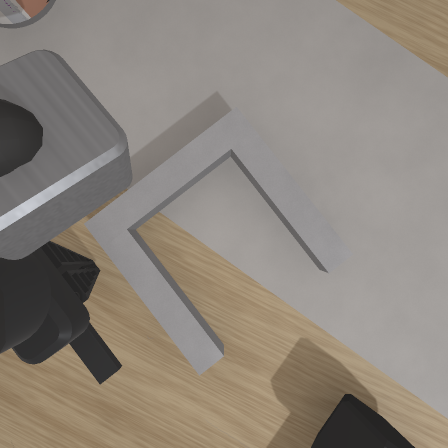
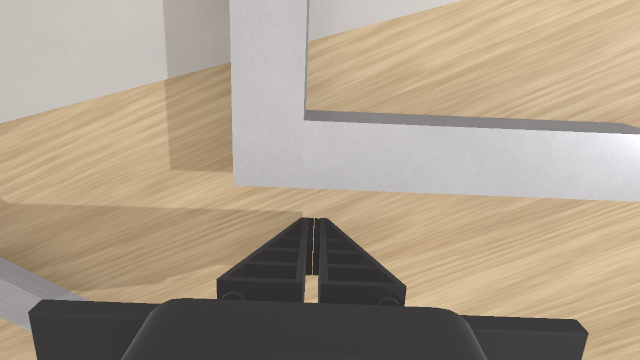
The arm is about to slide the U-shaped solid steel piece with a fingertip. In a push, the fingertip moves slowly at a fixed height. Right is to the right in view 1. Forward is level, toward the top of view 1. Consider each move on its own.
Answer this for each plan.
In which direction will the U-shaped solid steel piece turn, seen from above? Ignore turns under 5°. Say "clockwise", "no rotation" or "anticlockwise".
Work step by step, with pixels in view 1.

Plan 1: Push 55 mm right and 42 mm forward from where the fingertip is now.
Center of mass: [206, 223]
Path: [89, 270] to [164, 212]
Looking along the push, its line passes 26 mm left of the center of mass.
Pushing on the left turns it clockwise.
Answer: clockwise

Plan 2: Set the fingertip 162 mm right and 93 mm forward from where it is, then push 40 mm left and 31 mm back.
Center of mass: [206, 223]
Path: [308, 145] to [254, 187]
The line of the push goes through the center of mass.
That leaves almost no lever to turn it.
Answer: no rotation
